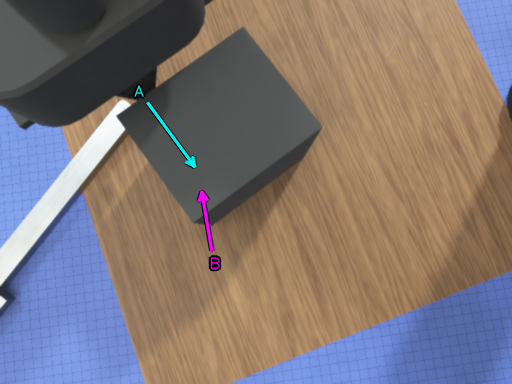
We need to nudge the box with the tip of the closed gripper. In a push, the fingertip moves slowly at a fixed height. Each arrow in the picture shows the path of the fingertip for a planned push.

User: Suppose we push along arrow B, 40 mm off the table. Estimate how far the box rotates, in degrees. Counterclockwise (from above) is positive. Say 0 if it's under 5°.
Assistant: -14

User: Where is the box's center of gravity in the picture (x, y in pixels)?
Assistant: (225, 140)
